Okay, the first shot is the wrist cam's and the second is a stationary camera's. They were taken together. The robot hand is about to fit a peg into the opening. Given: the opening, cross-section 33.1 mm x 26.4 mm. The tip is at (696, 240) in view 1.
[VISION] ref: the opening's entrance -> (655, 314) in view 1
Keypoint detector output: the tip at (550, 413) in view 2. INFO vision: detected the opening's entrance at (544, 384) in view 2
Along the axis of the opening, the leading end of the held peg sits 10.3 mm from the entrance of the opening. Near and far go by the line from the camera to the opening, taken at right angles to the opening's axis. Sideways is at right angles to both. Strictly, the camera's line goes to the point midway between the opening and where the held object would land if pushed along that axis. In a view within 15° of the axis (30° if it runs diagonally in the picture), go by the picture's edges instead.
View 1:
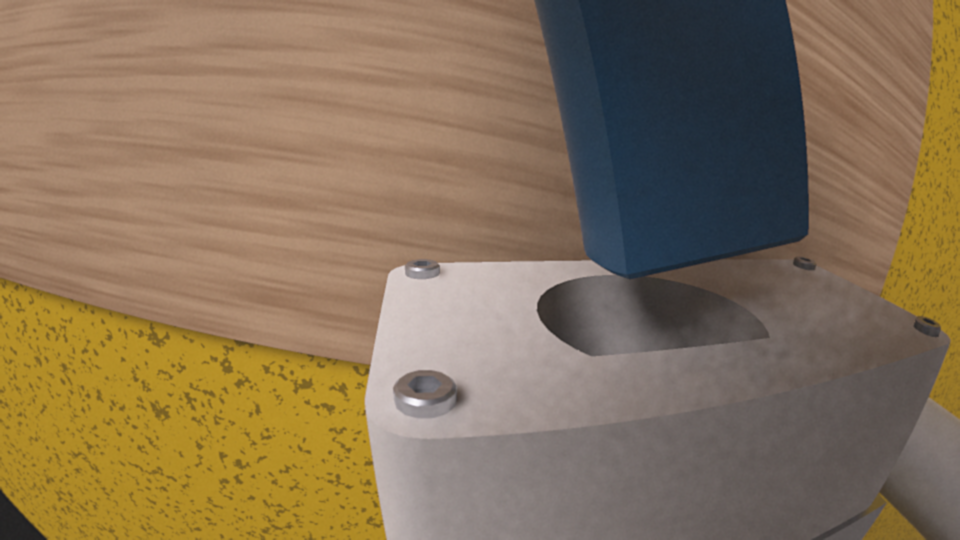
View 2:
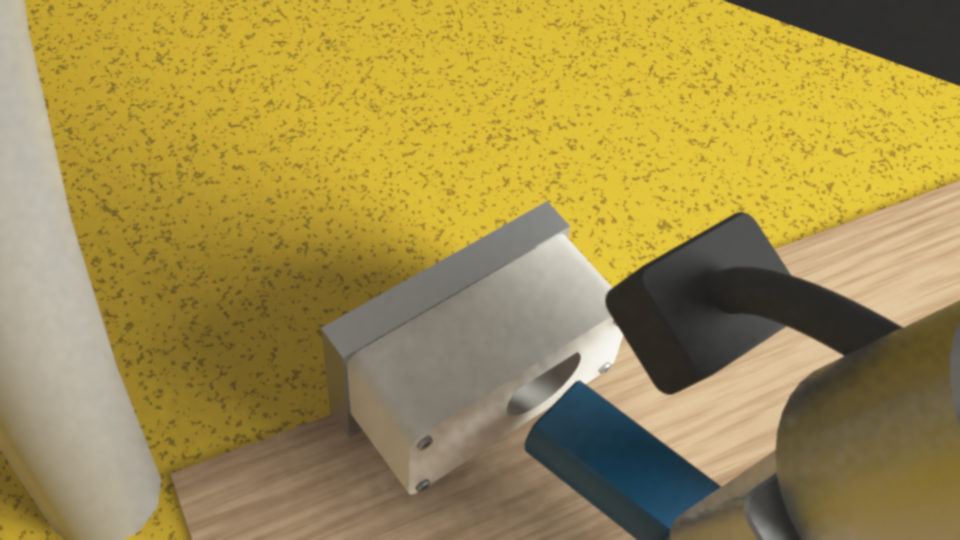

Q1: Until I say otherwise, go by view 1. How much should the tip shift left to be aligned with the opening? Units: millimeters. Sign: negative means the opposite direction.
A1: +4.0

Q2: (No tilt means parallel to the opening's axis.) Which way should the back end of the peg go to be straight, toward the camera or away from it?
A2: Away from the camera, by 7°.

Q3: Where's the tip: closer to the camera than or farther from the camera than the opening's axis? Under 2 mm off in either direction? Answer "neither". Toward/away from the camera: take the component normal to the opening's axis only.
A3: Farther

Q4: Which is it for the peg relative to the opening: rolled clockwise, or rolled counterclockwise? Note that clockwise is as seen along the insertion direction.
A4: Clockwise

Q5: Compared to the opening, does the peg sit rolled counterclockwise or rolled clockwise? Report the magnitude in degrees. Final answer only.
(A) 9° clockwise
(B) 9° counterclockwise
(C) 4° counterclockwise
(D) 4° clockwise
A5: A

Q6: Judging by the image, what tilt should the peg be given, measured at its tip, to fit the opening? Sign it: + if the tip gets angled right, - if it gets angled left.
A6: -12°

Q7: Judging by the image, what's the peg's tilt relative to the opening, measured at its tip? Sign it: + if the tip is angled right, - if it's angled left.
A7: 12°

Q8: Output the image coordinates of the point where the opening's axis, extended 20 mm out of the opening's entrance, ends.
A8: (675, 166)

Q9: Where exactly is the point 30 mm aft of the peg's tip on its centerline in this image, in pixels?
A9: (663, 14)

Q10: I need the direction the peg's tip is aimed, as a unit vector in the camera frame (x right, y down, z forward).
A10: [0.22, 0.91, 0.34]

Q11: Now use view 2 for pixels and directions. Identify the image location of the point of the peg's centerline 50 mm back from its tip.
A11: (668, 504)

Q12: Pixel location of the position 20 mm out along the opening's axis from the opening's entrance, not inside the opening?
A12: (579, 426)

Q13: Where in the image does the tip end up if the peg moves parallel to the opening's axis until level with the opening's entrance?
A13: (532, 391)

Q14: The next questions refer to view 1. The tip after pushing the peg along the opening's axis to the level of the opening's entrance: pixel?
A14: (684, 311)

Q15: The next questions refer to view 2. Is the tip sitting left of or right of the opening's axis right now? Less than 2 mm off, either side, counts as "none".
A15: Left

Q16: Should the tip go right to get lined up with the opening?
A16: Yes

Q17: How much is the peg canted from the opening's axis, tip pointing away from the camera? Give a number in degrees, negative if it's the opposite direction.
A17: -6

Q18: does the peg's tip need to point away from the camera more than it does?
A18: yes
